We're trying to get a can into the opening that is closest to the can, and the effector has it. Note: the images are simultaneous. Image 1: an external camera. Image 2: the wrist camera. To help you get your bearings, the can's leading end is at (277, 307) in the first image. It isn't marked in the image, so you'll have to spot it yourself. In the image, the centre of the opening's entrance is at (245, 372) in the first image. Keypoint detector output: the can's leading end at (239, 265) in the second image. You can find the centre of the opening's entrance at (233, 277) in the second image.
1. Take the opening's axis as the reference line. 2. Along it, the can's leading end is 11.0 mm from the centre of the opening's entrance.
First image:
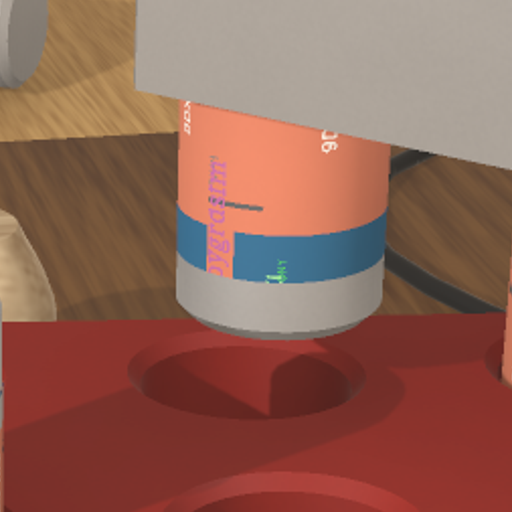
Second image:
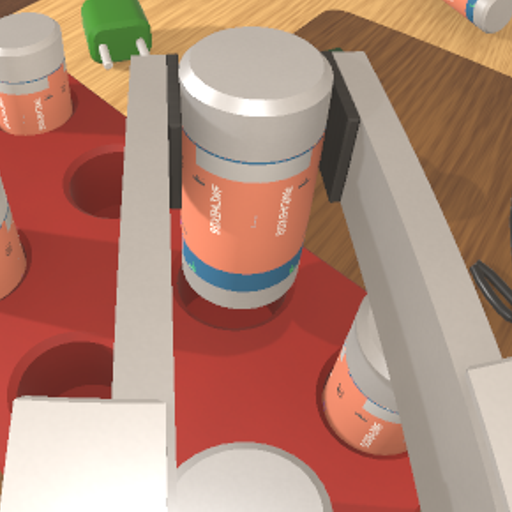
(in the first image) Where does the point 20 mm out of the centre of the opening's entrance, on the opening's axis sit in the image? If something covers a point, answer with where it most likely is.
(251, 244)

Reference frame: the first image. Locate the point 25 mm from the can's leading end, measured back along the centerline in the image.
(283, 141)

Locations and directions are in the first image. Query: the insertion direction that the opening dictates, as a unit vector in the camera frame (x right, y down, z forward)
[0.03, 0.91, 0.42]

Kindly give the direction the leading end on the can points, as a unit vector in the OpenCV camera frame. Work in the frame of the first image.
[0.04, 0.91, 0.42]

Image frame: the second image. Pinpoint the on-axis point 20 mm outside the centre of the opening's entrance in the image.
(237, 230)

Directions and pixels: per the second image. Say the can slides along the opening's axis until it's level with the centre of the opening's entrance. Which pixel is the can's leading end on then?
(237, 290)

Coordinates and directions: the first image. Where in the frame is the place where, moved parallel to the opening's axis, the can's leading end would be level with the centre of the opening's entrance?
(274, 378)

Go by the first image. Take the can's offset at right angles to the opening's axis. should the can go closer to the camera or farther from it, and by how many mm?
farther from the camera, 2 mm

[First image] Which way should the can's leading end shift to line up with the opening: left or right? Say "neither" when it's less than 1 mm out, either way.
Left

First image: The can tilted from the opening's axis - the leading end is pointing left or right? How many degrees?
0°

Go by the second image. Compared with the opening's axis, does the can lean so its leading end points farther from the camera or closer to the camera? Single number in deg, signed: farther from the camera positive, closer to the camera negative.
0
